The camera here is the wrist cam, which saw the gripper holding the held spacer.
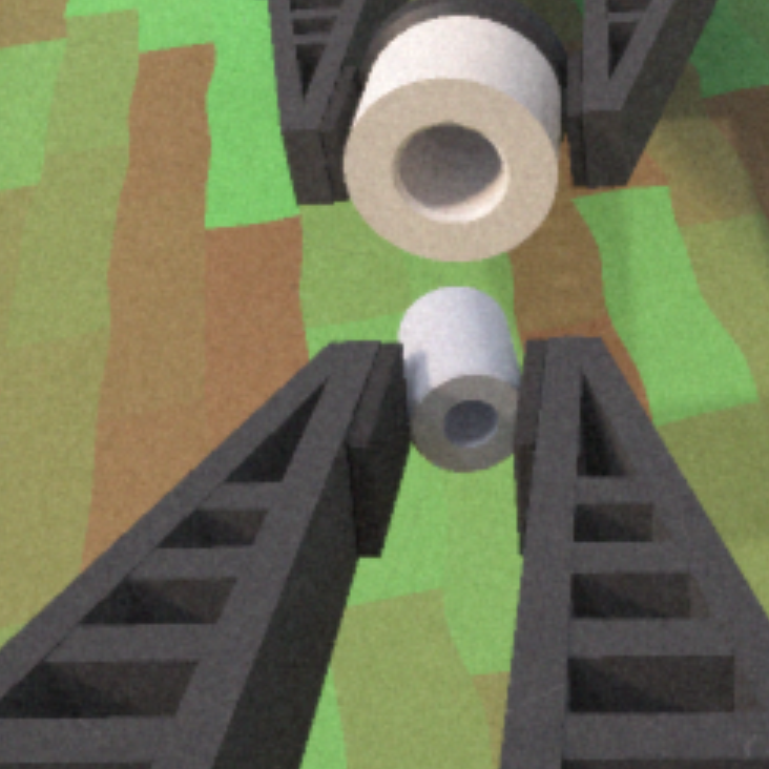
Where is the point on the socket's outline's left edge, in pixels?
(398, 164)
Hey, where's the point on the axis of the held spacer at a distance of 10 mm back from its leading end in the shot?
(464, 388)
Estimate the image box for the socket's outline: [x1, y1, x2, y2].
[398, 127, 503, 217]
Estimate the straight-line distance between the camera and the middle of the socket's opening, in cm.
16.4 cm
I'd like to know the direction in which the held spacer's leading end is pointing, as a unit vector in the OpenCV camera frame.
[-0.18, -0.37, 0.91]
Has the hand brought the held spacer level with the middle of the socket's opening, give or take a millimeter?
No
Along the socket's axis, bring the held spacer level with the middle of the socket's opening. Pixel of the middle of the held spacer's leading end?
(479, 174)
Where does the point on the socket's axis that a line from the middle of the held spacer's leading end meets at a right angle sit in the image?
(418, 333)
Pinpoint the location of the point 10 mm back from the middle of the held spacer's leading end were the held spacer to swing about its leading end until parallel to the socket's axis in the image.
(443, 399)
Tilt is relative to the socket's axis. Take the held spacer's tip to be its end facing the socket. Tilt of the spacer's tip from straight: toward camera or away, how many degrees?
Away, 8.7°
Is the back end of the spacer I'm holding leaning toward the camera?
Yes.
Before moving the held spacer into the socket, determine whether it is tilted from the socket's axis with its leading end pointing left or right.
Left
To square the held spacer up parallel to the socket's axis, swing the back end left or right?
Left
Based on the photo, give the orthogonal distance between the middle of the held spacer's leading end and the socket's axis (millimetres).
3.6
